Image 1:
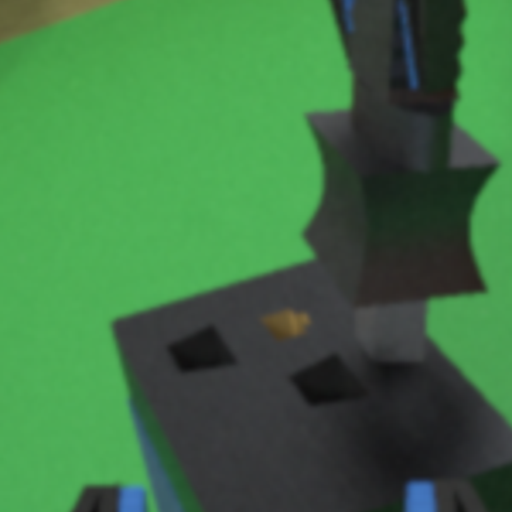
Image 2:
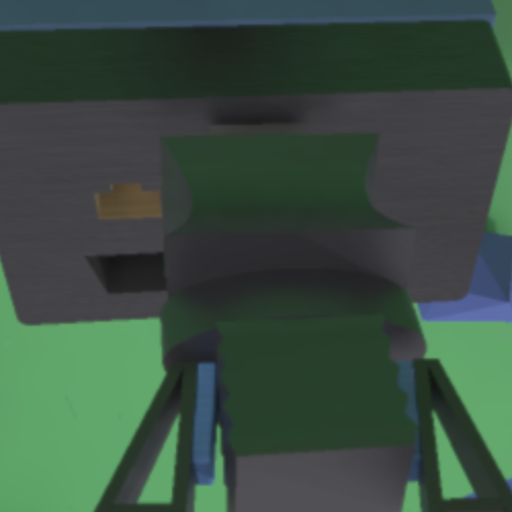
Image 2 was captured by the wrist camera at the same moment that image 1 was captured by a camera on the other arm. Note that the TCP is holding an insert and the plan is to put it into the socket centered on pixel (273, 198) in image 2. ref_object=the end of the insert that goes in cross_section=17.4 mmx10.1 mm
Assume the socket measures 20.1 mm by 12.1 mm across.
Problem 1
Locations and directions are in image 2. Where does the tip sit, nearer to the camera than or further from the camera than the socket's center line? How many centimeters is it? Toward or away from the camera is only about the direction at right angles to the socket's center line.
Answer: 1.52 cm nearer
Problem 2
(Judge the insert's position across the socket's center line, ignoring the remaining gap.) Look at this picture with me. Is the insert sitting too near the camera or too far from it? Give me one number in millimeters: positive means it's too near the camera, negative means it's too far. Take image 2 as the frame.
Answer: +15.2 mm
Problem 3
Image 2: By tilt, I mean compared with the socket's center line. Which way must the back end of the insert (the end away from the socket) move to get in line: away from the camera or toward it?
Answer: Away from the camera
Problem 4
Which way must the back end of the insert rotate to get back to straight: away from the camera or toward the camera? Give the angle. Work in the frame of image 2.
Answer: Away from the camera, 10°
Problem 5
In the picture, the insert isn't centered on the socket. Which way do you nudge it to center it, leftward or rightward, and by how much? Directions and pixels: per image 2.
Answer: Rightward, 1.9 mm
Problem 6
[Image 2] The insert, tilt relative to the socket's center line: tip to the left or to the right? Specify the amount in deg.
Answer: 2° left
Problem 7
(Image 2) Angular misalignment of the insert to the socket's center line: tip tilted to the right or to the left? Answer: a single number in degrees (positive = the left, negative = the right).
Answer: 2
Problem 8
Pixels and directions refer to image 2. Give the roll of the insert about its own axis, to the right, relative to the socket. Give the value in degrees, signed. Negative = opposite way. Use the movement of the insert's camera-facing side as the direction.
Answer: 2
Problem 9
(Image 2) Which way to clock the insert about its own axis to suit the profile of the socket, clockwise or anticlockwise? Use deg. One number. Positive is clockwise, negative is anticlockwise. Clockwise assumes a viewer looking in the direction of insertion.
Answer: -2
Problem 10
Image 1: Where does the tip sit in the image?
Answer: (386, 345)
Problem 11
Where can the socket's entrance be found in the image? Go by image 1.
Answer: (326, 382)
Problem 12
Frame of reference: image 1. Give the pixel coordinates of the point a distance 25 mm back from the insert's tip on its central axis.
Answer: (392, 235)
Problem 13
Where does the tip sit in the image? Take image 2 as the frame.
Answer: (256, 147)
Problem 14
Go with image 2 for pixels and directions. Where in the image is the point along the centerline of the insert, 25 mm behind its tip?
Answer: (272, 228)
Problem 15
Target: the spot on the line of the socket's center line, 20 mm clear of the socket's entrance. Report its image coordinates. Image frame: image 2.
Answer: (283, 276)
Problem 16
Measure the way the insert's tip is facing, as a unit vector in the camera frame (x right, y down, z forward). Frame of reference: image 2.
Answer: [-0.15, -0.64, 0.75]
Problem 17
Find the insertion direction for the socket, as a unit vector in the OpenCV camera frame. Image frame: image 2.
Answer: [-0.12, -0.77, 0.63]
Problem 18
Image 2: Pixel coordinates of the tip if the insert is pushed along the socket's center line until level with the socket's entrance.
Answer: (256, 140)
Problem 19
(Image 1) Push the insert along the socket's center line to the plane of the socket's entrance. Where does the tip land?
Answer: (387, 353)
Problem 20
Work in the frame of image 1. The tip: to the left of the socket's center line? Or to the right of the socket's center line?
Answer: right
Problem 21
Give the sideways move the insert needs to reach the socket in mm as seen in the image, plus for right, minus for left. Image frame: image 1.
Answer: -13.4 mm
